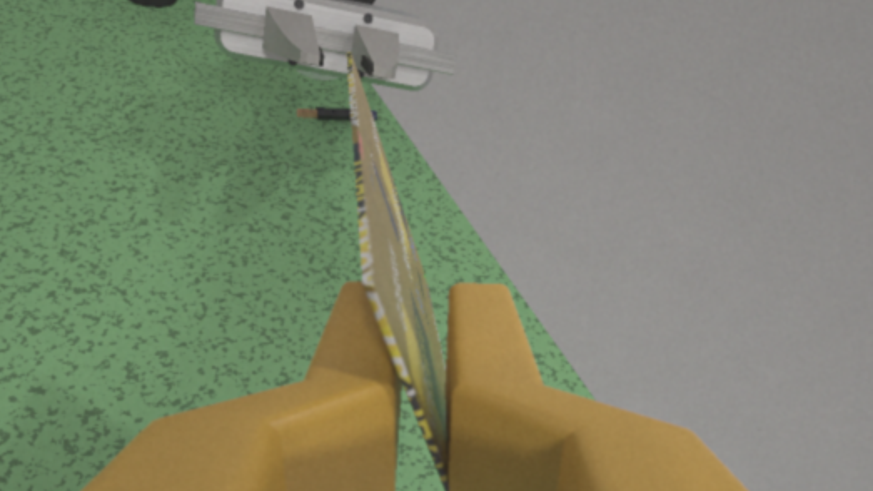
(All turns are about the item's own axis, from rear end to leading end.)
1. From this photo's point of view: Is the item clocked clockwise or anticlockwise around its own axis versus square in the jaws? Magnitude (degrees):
17 deg anticlockwise
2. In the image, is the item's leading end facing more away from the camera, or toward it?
Away
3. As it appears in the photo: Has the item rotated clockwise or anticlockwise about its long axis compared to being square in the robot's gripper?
Anticlockwise
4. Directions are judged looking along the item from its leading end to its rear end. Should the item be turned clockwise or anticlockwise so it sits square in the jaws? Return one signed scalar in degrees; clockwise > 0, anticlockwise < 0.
-17
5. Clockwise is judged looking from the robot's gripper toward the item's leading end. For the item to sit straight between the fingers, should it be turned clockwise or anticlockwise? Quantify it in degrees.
17 deg clockwise
